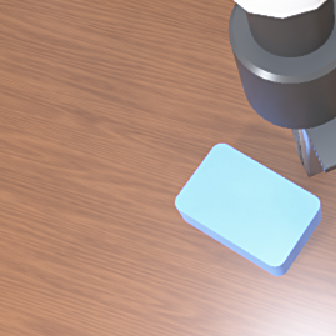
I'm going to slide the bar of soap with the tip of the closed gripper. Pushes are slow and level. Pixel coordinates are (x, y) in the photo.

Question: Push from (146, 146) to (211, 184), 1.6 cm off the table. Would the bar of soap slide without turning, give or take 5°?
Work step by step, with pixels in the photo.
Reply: In the photo, it goes mostly right.
The center of mass is at (249, 209).
The push's line passes through the center of mass.
Pushing right, through the center of mass, slides it with almost no turn.
Answer: Yes.
